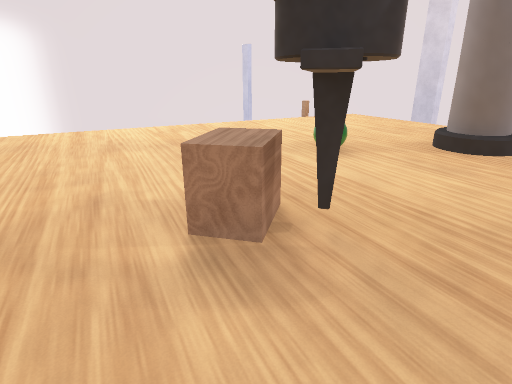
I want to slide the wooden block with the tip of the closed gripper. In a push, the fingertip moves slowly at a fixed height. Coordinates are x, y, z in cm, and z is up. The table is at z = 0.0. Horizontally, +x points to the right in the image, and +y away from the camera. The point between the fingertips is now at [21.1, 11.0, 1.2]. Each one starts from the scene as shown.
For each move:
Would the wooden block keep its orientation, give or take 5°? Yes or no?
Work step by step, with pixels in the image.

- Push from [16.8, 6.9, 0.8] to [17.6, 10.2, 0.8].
Center of mass: [238, 178]
Path: [246, 249] to [262, 219]
Looking along the push, its line passes 1.8 cm right of the center of mass.
Pushing on the right turns it counterclockwise.
Answer: No

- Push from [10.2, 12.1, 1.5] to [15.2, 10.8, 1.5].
Center of mass: [238, 178]
Path: [140, 196] to [221, 203]
Looking along the push, its line passes 1.6 cm right of the center of mass.
Pushing on the right turns it counterclockwise.
Answer: No

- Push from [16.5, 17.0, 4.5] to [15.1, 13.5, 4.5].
Center of mass: [238, 178]
Path: [246, 132] to [221, 141]
Looking along the push, its line passes 1.5 cm right of the center of mass.
Pushing on the right turns it counterclockwise.
Answer: No

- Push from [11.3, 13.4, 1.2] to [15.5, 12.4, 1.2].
Center of mass: [238, 178]
Path: [164, 193] to [227, 199]
The line of the push goes through the center of mass.
That leaves almost no lever to turn it.
Answer: Yes

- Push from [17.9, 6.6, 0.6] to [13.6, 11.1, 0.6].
Center of mass: [238, 178]
Path: [272, 256] to [195, 215]
Looking along the push, its line passes 2.6 cm left of the center of mass.
Pushing on the left turns it clockwise.
Answer: No

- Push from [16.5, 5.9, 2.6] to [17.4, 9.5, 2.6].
Center of mass: [238, 178]
Path: [238, 222] to [259, 192]
Looking along the push, its line passes 1.9 cm right of the center of mass.
Pushing on the right turns it counterclockwise.
Answer: No

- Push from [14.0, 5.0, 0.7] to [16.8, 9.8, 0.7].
Center of mass: [238, 178]
Path: [176, 275] to [248, 223]
Looking along the push, its line passes 1.8 cm right of the center of mass.
Pushing on the right turns it counterclockwise.
Answer: No
